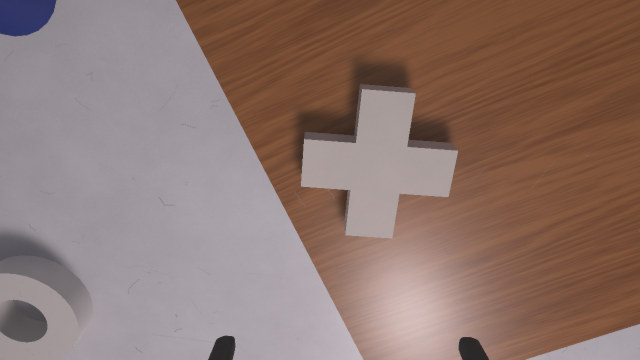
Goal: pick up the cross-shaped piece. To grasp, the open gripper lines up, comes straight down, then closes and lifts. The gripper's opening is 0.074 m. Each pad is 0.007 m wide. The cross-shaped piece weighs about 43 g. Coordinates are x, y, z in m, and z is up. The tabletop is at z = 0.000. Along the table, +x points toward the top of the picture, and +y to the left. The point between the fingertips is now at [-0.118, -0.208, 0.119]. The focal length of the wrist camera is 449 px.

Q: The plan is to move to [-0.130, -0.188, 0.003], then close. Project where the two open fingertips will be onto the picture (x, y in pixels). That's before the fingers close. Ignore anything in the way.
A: [236, 214] and [364, 214]

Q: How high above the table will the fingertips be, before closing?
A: 0.003 m

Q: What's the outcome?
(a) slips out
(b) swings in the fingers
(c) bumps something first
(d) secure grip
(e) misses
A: c
